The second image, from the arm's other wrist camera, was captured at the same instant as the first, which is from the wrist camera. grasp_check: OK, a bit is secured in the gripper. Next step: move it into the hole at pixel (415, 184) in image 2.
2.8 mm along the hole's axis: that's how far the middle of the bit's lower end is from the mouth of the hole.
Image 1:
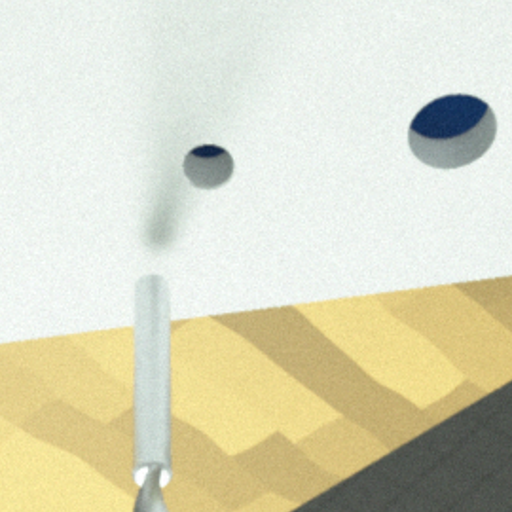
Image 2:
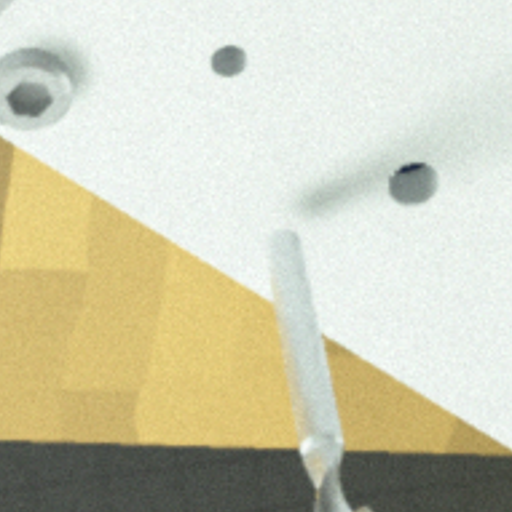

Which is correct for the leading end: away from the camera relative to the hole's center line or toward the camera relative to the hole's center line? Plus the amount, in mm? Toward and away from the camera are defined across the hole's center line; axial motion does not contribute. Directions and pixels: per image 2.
Away, 0.4 mm
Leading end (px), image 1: [152, 285]
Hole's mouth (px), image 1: [208, 167]
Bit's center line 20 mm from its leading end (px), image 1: [152, 455]
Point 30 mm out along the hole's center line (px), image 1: [218, 431]
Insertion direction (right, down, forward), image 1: [-0.03, -0.77, 0.63]
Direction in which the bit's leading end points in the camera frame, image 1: [-0.03, -0.77, 0.63]
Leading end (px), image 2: [282, 241]
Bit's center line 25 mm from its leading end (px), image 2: [328, 481]
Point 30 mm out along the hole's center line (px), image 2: [496, 466]
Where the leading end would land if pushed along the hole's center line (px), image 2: [278, 219]
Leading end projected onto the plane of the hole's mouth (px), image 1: [152, 264]
